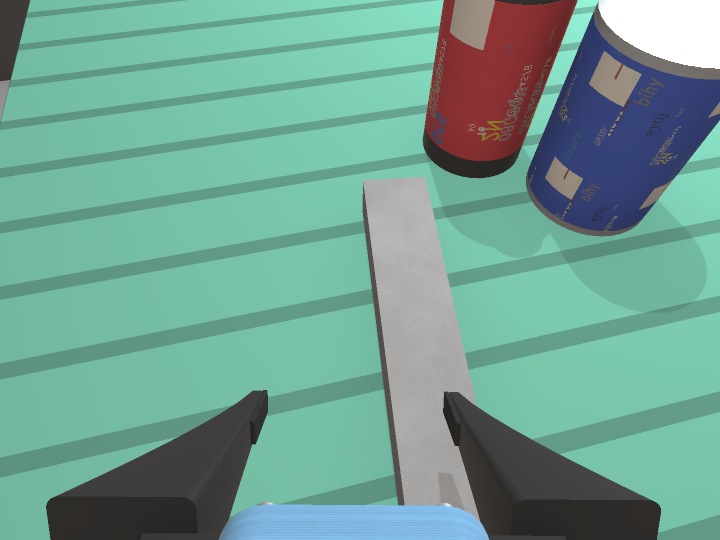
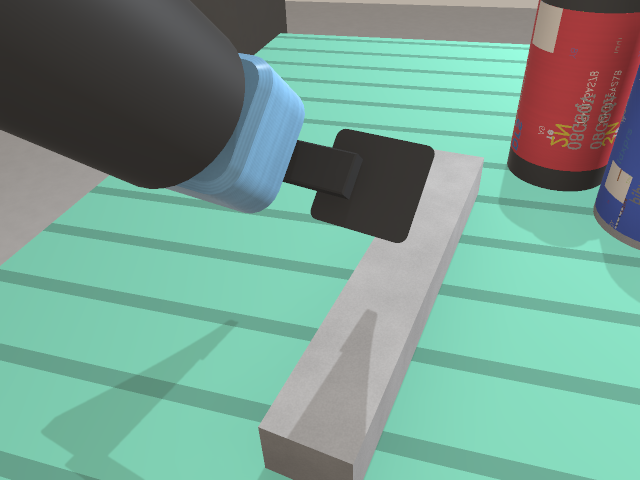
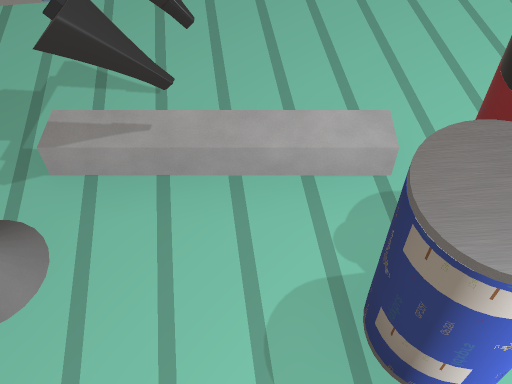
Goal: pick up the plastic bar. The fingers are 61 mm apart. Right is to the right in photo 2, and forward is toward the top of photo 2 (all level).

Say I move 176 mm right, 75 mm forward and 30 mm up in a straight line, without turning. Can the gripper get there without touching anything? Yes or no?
No
